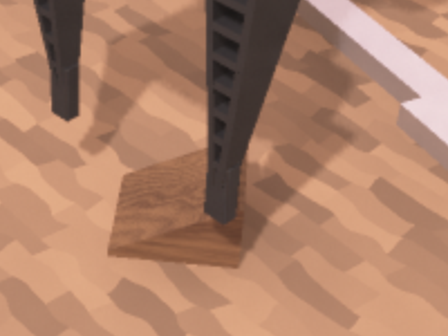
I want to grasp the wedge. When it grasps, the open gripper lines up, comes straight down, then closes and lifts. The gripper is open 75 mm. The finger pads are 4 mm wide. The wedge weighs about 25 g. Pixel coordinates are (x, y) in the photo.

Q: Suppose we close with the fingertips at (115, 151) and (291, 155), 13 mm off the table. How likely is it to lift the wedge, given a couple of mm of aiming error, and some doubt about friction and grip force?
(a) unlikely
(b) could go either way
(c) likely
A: a
